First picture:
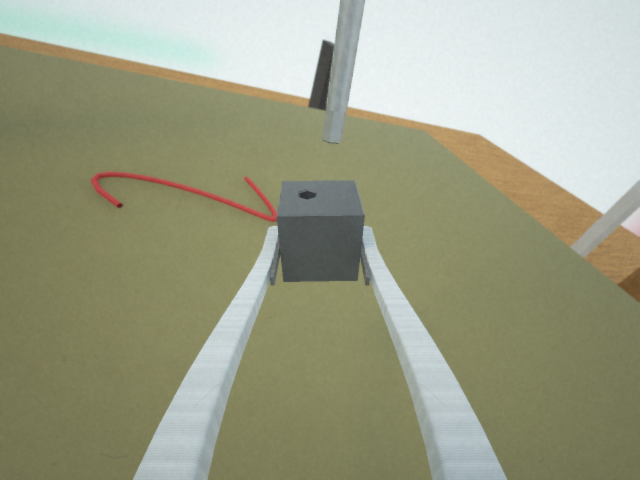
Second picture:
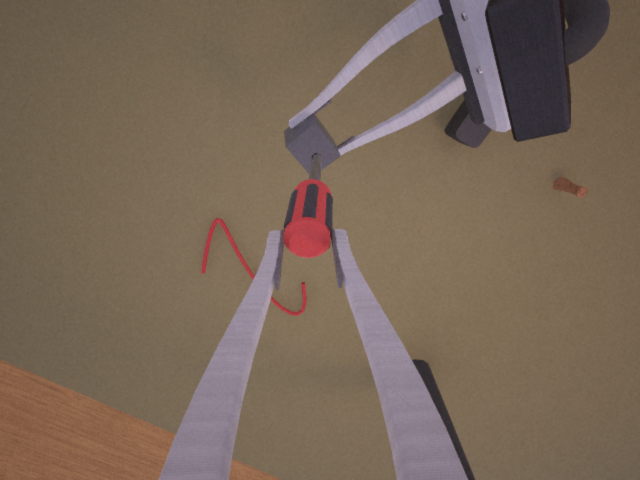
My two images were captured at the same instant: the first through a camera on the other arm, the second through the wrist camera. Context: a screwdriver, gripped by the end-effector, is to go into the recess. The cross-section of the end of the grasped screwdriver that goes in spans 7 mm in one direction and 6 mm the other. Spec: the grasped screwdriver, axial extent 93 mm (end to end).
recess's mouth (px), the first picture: x=307, y=193
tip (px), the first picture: x=331, y=141
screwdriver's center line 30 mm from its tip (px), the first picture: x=347, y=36
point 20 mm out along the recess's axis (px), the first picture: x=306, y=144
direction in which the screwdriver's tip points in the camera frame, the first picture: [-0.13, 0.85, 0.50]
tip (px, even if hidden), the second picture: x=317, y=158
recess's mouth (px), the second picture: x=316, y=157
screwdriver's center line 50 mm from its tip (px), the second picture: x=312, y=194
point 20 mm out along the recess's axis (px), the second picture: x=319, y=169
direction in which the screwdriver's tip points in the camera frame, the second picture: [0.04, -0.60, 0.80]
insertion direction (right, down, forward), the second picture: [-0.13, -0.63, 0.77]
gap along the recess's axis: 22 mm
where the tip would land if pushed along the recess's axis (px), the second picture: x=313, y=145
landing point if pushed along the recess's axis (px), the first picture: x=330, y=198
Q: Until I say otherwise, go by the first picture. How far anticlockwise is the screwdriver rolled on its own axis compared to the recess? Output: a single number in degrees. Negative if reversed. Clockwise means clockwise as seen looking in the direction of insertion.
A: -19
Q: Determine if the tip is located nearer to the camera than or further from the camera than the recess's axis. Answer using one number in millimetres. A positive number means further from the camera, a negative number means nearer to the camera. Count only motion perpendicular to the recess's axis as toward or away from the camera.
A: -4
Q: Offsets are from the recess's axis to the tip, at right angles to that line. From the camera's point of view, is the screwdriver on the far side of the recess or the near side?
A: The near side
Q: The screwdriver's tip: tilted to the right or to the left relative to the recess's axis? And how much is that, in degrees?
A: left, 8°
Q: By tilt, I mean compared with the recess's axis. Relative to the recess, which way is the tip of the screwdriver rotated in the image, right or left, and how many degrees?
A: Left, 8 degrees
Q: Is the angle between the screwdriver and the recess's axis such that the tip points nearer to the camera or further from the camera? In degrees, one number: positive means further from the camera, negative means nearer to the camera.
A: -7
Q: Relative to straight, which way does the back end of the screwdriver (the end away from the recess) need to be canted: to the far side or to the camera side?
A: Camera side
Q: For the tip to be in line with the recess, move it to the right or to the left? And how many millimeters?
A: left, 9 mm
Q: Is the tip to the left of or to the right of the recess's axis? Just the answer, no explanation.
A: right
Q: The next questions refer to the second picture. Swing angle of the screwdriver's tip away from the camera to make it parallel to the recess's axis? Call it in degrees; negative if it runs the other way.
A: -5
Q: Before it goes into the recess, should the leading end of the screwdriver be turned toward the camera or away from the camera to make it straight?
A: toward
